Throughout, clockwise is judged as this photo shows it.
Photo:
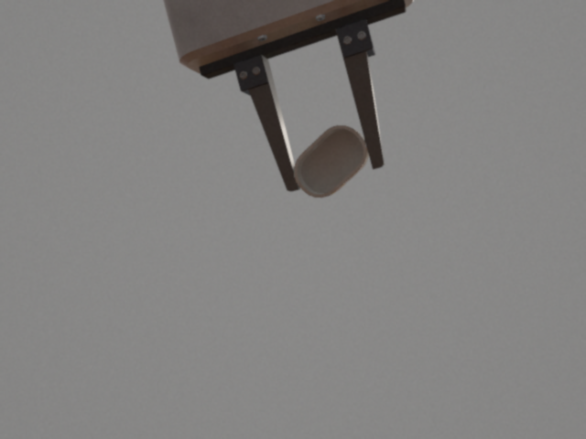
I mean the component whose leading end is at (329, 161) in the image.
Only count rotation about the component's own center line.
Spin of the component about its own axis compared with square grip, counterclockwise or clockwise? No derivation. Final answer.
Counterclockwise
